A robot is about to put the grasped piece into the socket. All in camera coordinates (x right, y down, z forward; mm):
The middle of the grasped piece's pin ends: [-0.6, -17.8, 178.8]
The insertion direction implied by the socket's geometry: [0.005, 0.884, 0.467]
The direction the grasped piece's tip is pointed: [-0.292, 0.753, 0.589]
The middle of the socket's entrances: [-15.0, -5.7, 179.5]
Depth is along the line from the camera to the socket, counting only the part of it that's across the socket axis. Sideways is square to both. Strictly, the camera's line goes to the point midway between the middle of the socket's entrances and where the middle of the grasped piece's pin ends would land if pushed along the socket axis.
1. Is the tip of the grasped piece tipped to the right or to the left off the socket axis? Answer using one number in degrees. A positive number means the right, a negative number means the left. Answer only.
-17
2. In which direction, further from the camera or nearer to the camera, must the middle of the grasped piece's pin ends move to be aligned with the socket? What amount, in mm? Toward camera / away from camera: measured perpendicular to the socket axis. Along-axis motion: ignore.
4.2 mm nearer
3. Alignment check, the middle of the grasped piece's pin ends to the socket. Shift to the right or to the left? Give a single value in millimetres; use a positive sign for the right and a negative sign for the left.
-14.7
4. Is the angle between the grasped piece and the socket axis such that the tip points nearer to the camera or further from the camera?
Further
